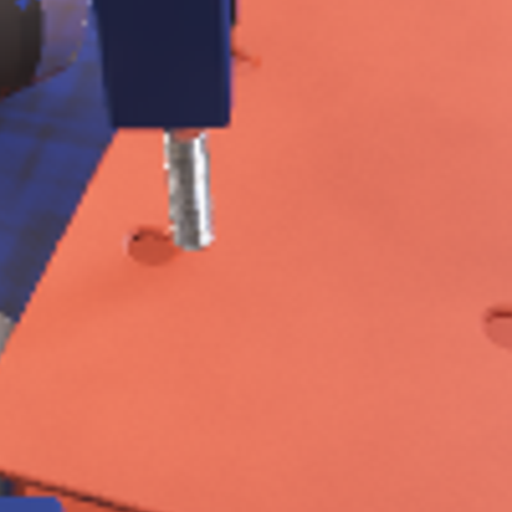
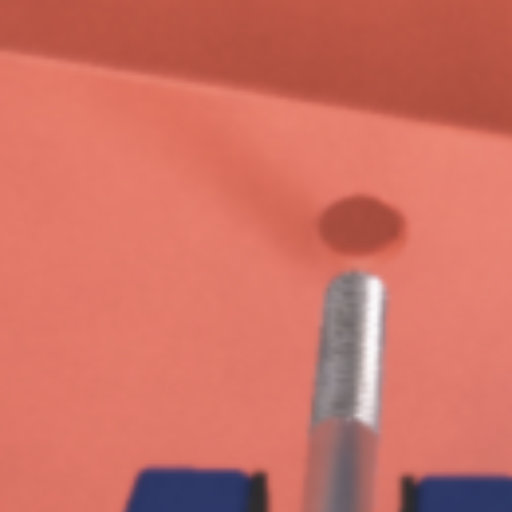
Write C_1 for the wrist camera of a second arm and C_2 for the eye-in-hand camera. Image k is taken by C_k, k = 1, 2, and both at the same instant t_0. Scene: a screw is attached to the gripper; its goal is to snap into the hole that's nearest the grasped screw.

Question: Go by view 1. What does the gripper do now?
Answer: Tilt the screw's rear end 6° to the right and 3° further from the camera, pivoting on its leading end. Move the screw 6 mm to the left. Then slide it straight in.
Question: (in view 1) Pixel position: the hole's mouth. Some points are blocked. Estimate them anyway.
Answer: (152, 244)
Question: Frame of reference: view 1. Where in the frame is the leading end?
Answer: (192, 237)
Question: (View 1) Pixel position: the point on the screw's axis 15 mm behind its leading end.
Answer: (187, 160)
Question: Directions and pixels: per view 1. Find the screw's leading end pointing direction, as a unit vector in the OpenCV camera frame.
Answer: [0.16, 0.71, 0.68]
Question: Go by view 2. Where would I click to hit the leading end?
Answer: (355, 295)
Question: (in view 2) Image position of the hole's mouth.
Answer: (359, 232)
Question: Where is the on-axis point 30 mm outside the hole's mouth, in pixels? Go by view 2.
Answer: (363, 478)
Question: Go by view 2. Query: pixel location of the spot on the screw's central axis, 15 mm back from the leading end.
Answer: (347, 398)
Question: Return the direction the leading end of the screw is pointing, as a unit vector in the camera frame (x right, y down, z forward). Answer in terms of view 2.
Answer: [-0.02, -0.51, 0.86]
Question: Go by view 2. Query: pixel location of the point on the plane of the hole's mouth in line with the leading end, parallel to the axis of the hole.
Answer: (355, 279)
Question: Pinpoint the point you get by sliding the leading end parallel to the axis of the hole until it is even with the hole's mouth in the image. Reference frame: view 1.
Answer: (191, 249)
